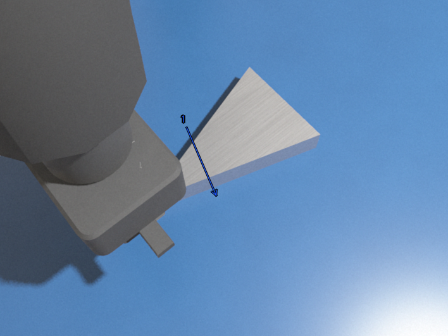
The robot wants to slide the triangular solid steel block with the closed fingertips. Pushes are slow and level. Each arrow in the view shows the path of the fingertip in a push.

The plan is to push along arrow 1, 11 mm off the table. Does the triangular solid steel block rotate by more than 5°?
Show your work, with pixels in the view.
The push goes from (186, 127) to (216, 195).
In the view, it goes mostly down.
The center of mass is at (241, 137).
The push's line passes left of the center of mass.
Pushing down, left of the center of mass, turns it counterclockwise.
Answer: Yes
